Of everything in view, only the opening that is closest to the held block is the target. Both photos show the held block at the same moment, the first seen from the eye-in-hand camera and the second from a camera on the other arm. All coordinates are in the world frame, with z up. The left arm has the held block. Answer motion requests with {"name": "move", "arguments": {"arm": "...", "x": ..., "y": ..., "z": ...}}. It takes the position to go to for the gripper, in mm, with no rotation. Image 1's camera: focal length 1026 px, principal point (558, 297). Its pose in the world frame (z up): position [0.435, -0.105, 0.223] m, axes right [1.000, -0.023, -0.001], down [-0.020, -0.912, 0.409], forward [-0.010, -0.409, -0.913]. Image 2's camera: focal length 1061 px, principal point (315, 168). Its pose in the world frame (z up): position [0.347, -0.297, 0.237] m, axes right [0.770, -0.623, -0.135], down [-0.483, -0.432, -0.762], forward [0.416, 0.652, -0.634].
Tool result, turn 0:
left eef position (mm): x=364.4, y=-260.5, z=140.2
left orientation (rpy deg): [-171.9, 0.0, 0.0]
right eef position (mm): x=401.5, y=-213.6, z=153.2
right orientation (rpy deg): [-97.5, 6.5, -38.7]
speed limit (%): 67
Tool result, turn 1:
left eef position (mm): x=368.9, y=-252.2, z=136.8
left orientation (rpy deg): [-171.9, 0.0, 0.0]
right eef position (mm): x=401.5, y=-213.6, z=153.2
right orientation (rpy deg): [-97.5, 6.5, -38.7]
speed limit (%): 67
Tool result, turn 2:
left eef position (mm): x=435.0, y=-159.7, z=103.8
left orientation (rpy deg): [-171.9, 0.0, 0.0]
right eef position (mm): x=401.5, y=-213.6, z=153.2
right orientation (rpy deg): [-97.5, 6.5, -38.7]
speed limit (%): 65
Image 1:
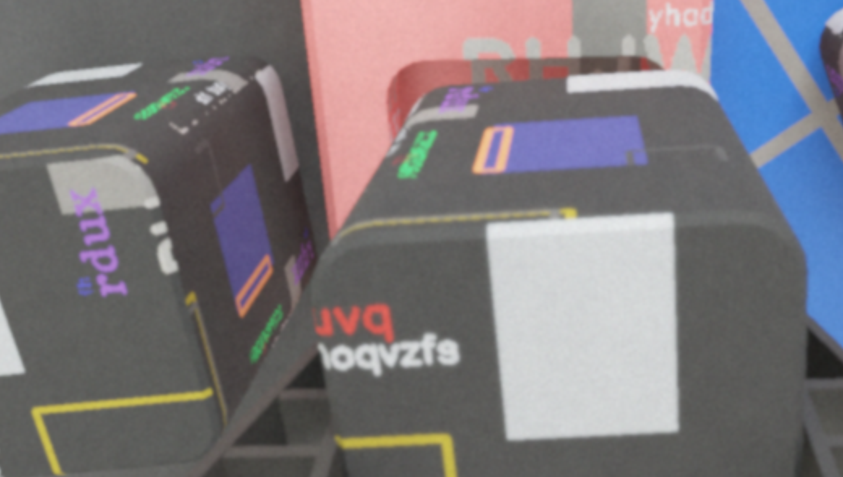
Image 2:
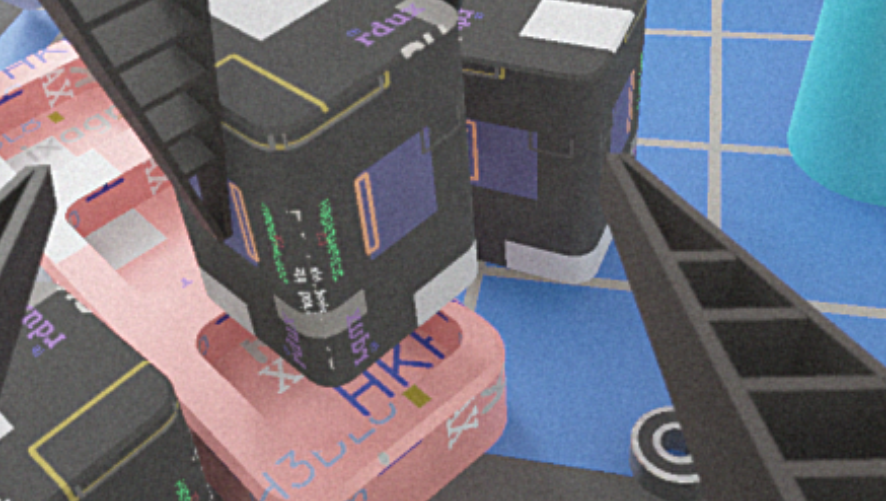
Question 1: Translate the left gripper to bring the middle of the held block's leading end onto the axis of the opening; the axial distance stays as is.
{"name": "move", "arguments": {"arm": "left", "x": 428.9, "y": -159.8, "z": 103.8}}

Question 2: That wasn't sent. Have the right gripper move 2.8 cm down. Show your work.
Now at x=401.5, y=-213.6, z=153.2
Move by x=0.0, y=0.0, z=-28.0
x: 401.5 + 0.0 = 401.5
y: -213.6 + 0.0 = -213.6
z: 153.2 - 28.0 = 125.2
Answer: {"name": "move", "arguments": {"arm": "right", "x": 401.5, "y": -213.6, "z": 125.2}}
